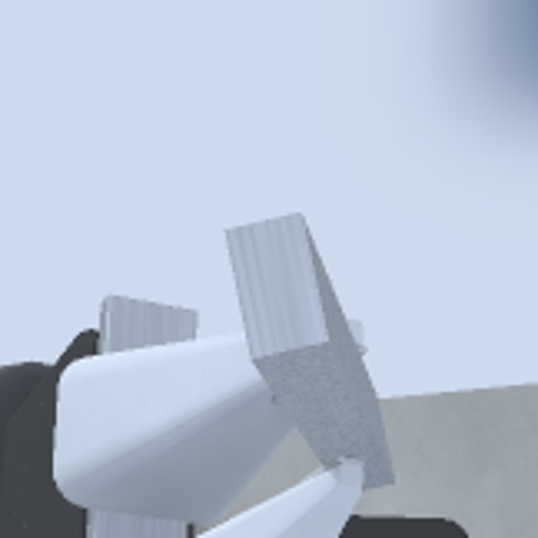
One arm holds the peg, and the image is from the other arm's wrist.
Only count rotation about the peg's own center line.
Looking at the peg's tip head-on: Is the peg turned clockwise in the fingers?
no

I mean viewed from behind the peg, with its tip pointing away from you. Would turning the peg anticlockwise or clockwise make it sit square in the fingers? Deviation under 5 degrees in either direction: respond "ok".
anticlockwise

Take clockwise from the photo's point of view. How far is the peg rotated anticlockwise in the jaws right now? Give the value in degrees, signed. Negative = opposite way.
12

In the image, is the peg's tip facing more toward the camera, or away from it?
toward

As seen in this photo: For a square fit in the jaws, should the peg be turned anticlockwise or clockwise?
clockwise
